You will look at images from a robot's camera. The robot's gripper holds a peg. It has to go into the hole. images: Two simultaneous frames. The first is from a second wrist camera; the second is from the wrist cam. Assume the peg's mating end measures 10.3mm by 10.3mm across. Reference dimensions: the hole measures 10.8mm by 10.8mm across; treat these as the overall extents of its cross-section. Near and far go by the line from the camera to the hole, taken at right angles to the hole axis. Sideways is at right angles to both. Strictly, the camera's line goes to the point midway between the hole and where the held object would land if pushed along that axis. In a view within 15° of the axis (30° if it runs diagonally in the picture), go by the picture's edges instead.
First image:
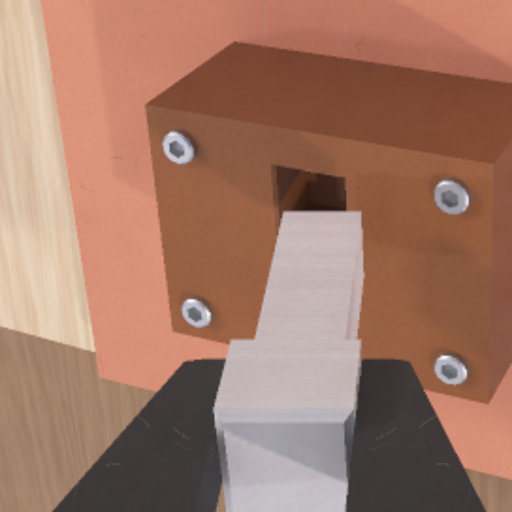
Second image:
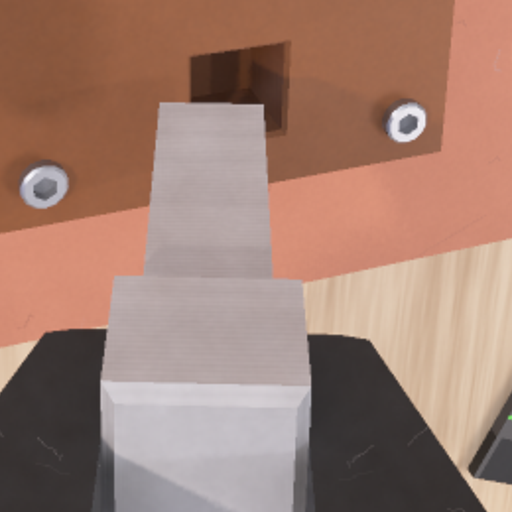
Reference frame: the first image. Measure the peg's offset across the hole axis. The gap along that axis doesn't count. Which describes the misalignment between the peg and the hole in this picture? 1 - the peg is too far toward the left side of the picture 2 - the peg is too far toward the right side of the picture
2

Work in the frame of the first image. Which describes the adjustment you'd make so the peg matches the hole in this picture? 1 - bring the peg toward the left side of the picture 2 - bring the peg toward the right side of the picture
1

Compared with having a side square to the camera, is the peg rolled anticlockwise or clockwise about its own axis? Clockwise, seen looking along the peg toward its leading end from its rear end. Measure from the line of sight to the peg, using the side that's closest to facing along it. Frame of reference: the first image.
anticlockwise

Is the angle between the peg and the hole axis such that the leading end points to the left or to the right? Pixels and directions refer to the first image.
left

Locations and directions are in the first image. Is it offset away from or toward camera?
Toward
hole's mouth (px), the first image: x=310, y=207
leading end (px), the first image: x=324, y=244
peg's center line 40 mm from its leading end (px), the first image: x=291, y=443
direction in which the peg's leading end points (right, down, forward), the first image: [0.00, -0.51, 0.86]
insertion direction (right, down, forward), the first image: [0.35, -0.45, 0.82]
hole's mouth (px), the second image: x=238, y=96
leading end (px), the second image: x=210, y=149
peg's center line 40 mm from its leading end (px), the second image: x=204, y=438
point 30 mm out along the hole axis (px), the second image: x=359, y=263
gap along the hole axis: 0.0088 m
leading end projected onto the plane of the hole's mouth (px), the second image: x=182, y=105
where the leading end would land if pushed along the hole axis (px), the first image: x=351, y=214
